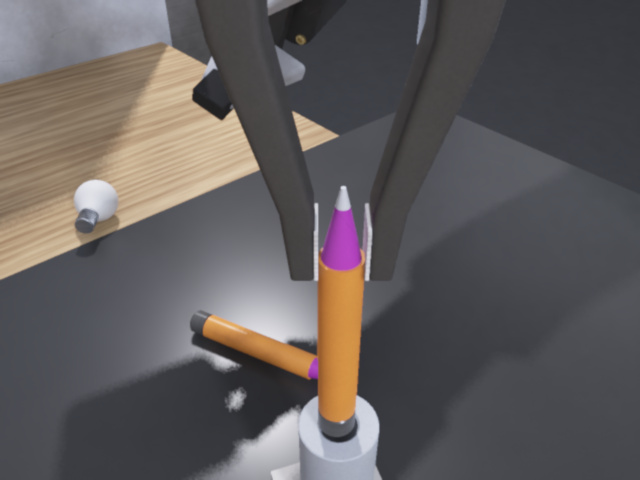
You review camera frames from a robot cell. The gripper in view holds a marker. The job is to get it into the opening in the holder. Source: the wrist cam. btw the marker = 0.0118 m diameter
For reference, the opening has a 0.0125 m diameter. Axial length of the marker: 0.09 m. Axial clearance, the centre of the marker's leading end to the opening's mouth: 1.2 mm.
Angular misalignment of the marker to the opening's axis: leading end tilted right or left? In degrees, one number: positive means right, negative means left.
0

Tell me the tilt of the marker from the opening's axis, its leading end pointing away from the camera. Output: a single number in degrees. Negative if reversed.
0

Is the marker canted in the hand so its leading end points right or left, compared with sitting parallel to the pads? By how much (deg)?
0°
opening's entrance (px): (338, 423)
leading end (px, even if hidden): (336, 422)
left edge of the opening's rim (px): (319, 423)
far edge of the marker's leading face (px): (336, 409)
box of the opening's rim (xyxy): [319, 407, 357, 441]
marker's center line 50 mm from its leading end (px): (339, 312)
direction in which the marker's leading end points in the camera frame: [0.00, 0.78, 0.62]
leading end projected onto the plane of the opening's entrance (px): (336, 424)
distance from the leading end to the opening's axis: 1 mm
